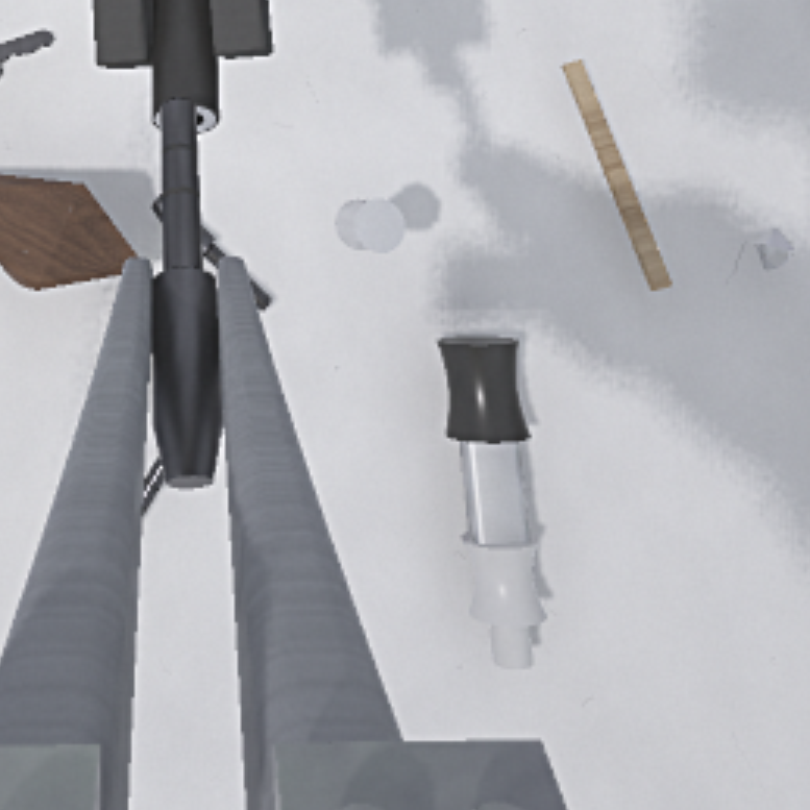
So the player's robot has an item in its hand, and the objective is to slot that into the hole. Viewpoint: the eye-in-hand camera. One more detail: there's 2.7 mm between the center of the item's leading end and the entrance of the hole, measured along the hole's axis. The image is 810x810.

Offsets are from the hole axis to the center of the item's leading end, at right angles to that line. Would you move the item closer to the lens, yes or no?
No
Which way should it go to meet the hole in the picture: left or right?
Right
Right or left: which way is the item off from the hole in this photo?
It's off to the left.
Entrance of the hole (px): (185, 119)
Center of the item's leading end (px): (178, 103)
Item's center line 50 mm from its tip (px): (188, 427)
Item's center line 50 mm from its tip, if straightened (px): (178, 431)
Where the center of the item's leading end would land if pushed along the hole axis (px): (178, 89)
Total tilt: 3 degrees
